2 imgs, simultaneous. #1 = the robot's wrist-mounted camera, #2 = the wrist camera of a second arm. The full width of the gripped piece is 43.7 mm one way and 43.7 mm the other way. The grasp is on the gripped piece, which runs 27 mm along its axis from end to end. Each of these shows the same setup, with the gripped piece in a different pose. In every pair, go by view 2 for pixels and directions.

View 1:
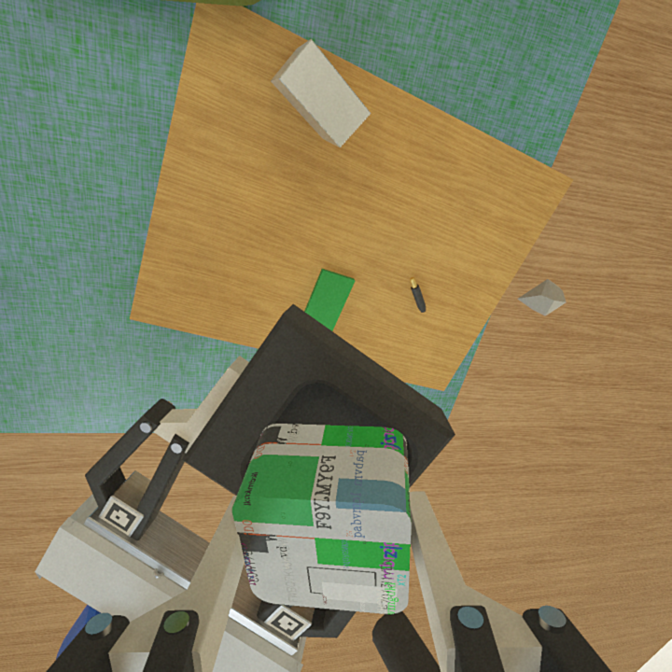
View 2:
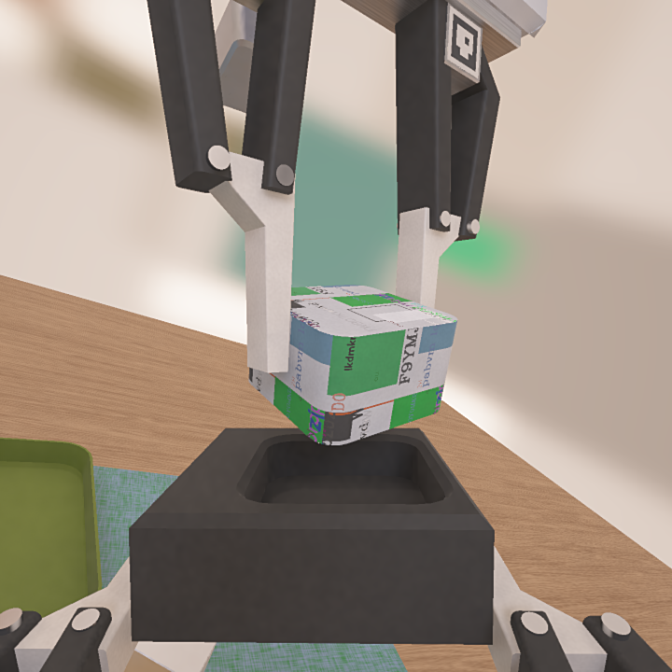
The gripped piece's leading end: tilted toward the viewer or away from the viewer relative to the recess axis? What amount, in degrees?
Away, 15 degrees
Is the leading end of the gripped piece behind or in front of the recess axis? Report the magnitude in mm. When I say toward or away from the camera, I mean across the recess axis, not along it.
Behind, 6.4 mm
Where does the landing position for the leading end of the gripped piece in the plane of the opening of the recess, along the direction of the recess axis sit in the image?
(342,453)
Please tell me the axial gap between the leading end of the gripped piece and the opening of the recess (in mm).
18.3 mm

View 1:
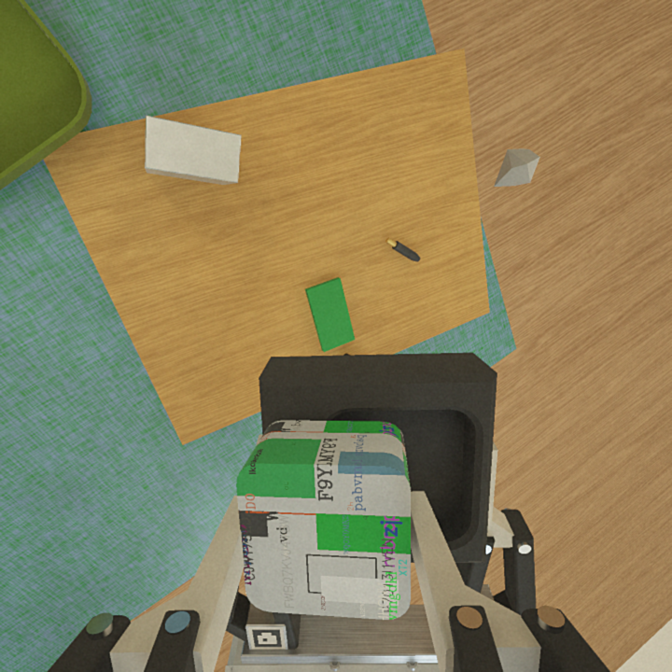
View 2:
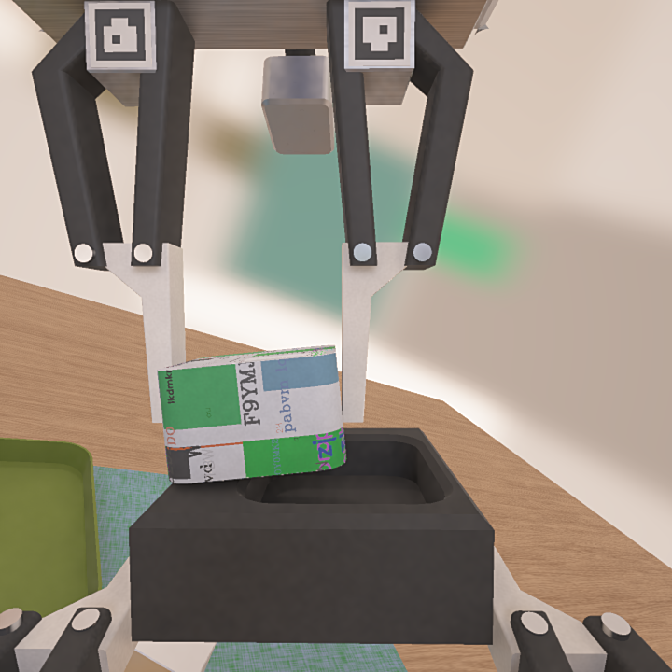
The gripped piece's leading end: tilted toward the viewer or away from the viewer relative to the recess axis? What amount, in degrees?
Toward, 2 degrees
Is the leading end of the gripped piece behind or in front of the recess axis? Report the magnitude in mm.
Behind, 2.9 mm
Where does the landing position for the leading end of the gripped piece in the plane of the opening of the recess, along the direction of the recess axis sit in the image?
(268,459)
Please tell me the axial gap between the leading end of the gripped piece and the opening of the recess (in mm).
3.1 mm

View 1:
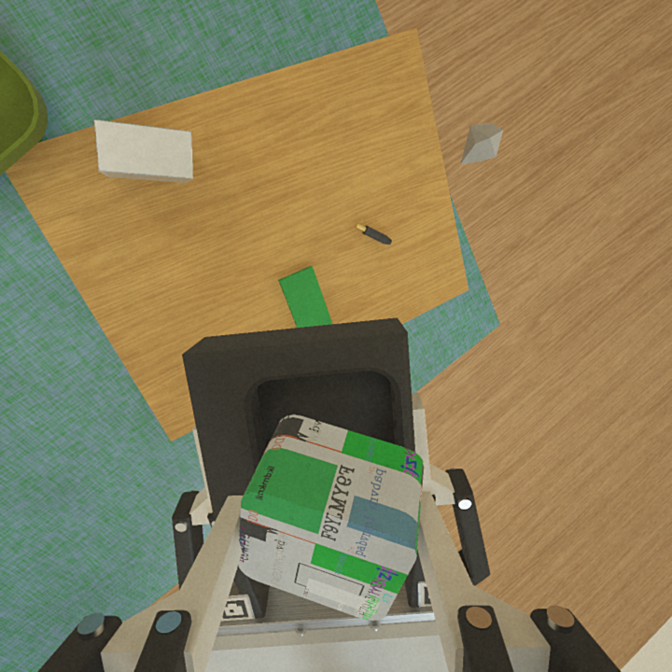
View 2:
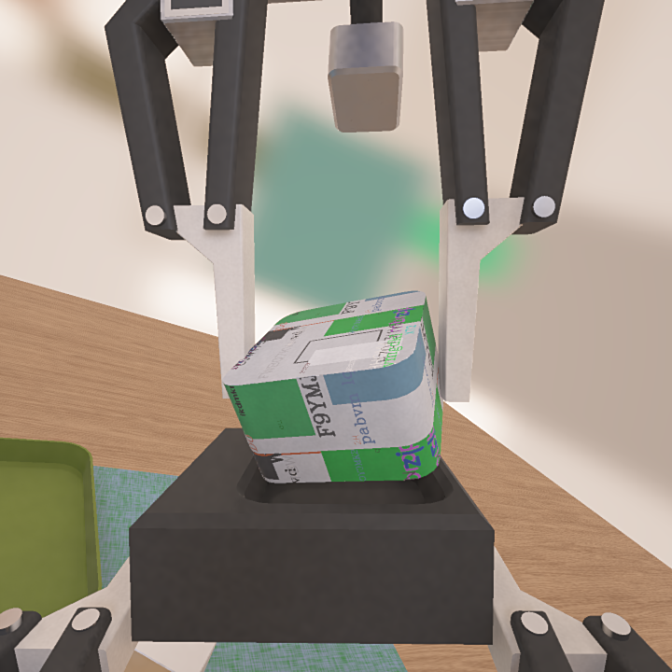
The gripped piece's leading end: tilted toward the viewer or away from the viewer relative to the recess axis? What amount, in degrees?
Away, 19 degrees
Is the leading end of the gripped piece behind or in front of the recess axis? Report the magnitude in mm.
In front, 5.3 mm
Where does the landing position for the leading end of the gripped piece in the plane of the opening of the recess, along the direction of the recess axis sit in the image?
(358,468)
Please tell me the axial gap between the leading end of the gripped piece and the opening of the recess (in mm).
12.5 mm

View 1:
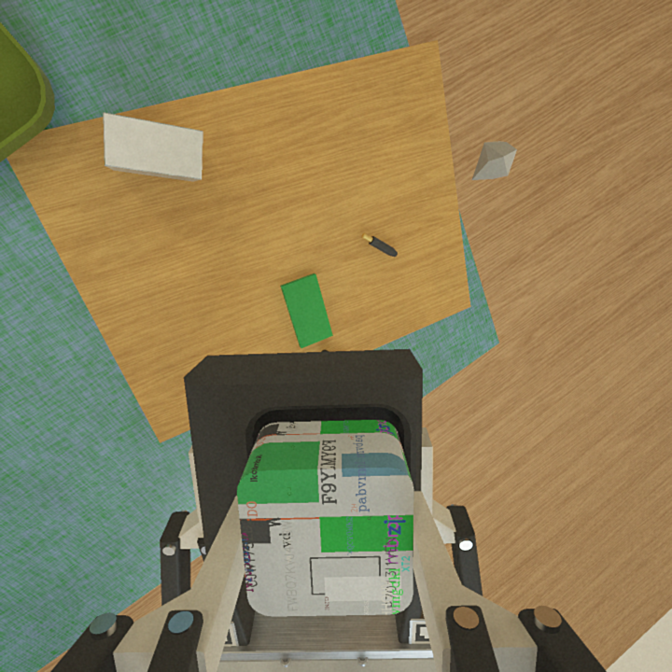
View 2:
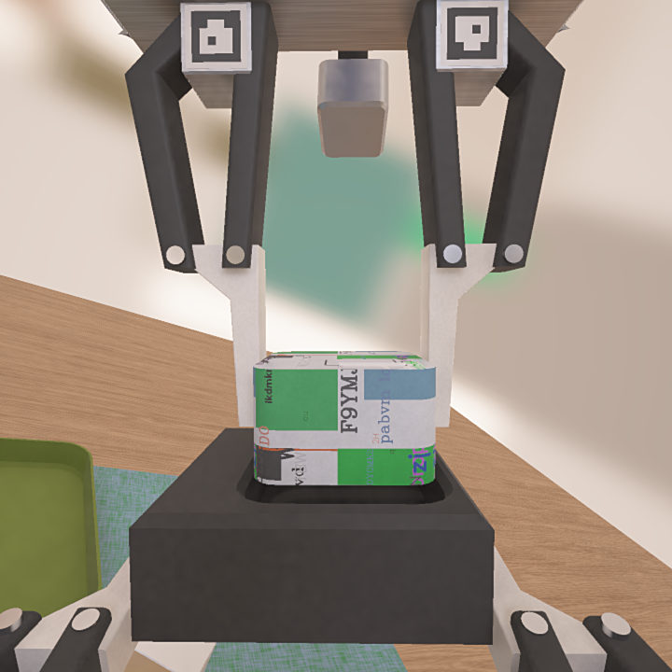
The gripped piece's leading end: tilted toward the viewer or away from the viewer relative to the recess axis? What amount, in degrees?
0 degrees
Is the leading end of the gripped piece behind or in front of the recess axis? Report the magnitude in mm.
0.0 mm
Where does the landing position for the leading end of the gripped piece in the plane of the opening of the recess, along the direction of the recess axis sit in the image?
(343,461)
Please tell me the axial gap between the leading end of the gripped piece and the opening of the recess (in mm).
2.4 mm

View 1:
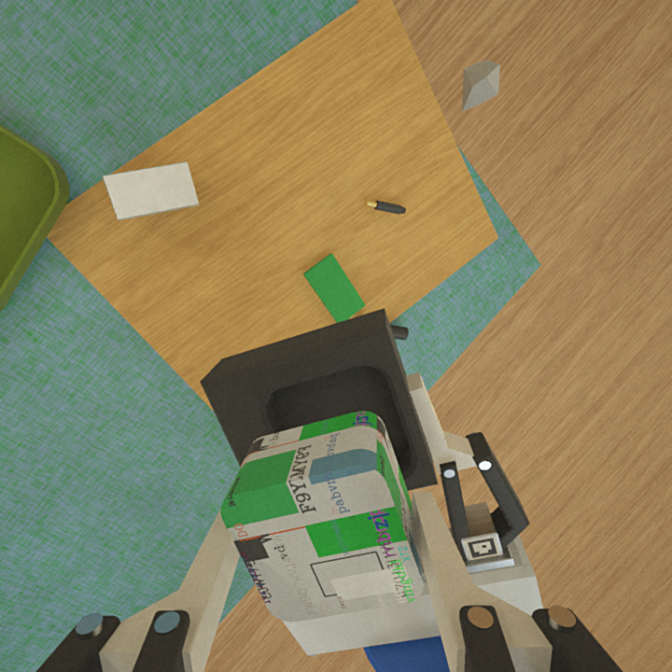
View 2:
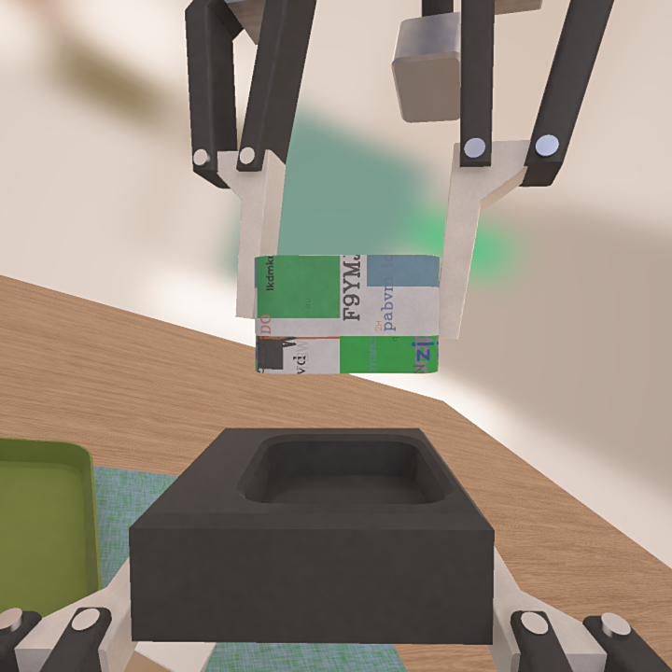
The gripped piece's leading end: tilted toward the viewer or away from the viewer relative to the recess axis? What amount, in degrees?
0 degrees
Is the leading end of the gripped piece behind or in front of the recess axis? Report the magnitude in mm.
Behind, 0.1 mm
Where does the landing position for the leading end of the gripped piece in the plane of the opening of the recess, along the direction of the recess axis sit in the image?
(345,461)
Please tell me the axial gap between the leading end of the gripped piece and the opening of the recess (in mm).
27.9 mm

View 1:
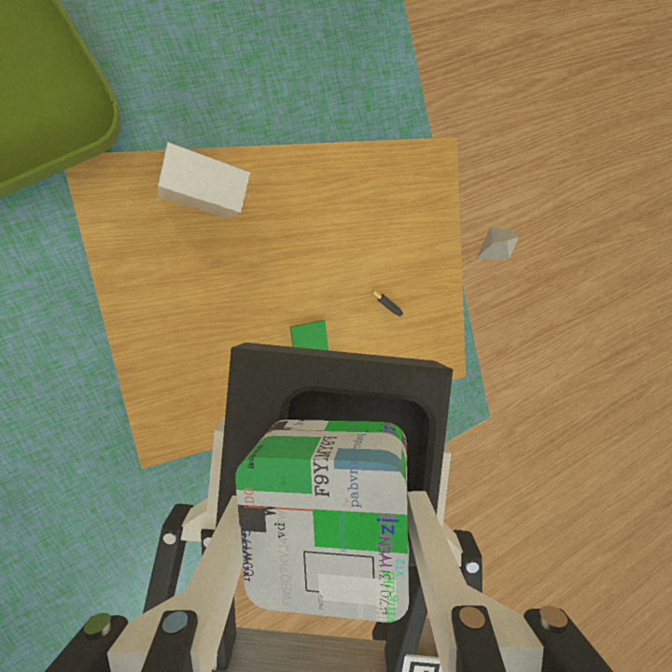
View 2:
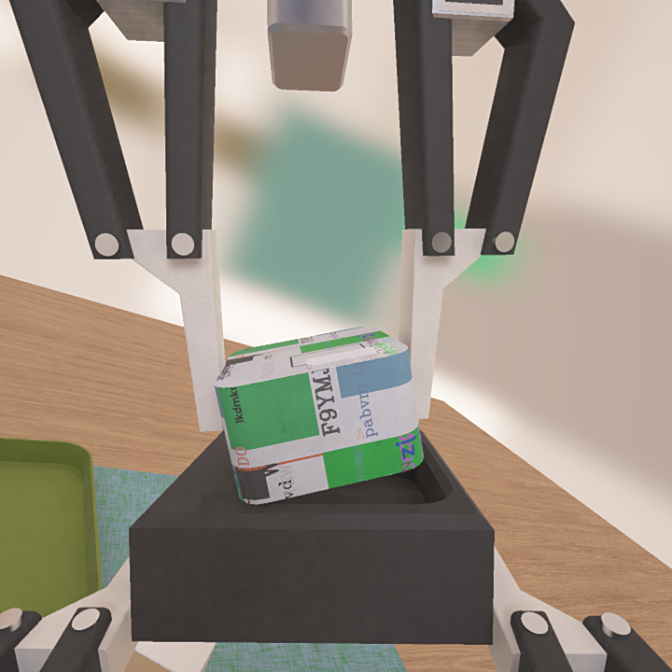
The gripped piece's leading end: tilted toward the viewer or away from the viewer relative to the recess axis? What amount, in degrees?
Away, 7 degrees
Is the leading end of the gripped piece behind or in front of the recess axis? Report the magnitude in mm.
In front, 4.1 mm
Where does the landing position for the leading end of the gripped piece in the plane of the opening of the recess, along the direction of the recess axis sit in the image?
(325,466)
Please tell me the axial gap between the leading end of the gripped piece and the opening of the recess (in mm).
5.7 mm
